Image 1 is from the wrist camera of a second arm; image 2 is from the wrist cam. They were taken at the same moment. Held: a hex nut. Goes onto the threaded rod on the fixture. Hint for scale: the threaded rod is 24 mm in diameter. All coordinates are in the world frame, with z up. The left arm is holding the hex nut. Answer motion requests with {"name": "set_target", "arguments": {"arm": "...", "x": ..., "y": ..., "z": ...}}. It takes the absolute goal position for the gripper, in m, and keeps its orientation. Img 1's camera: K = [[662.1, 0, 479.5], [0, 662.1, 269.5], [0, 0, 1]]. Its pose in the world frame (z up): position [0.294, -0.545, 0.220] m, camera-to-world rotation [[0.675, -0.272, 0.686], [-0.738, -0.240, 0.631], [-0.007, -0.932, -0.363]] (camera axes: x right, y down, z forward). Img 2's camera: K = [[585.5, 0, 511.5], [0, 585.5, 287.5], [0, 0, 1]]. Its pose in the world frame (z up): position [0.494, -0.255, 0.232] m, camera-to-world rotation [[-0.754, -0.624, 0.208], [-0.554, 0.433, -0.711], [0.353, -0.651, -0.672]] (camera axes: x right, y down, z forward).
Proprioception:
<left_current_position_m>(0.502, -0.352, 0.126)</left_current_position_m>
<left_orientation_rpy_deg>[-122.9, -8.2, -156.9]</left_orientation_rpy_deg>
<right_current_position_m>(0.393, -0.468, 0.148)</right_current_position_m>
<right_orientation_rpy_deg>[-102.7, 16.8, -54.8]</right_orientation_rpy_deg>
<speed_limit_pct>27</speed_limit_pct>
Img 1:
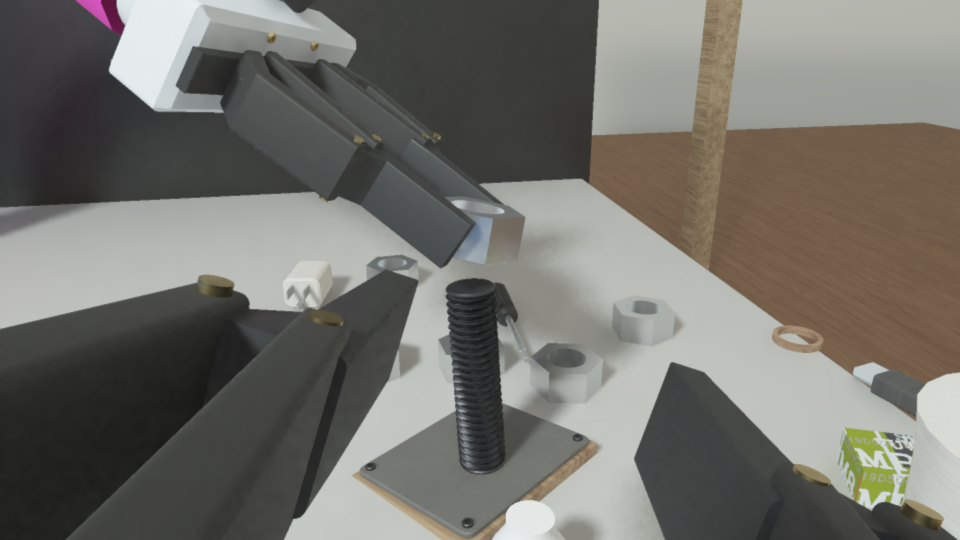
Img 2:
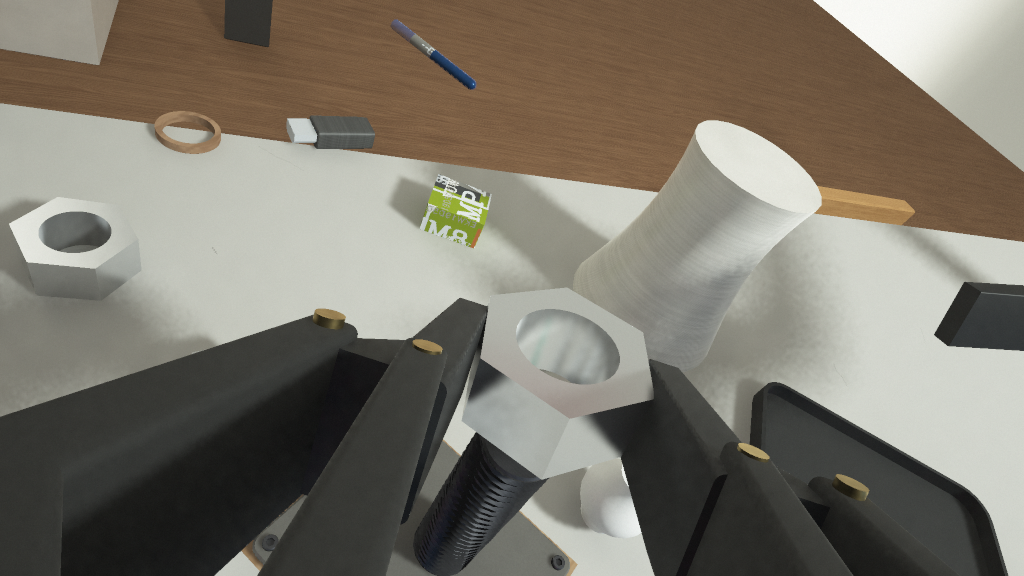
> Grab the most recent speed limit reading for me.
27%
